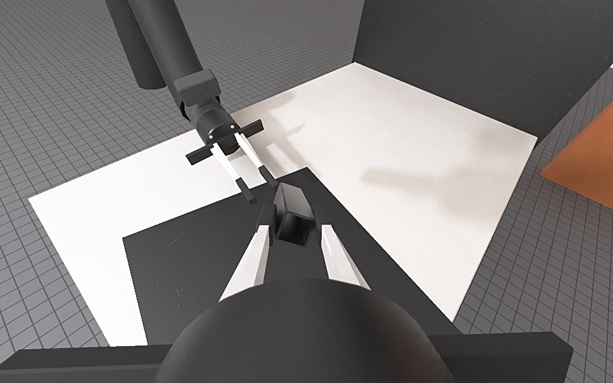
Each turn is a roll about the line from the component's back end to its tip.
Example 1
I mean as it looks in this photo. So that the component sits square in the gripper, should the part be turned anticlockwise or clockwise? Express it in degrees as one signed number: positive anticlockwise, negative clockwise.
19.7
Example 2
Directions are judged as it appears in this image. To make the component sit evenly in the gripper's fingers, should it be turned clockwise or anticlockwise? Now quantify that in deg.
Anticlockwise, 19.7°
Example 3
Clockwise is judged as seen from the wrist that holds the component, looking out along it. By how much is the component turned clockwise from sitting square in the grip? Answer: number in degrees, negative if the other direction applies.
19.7
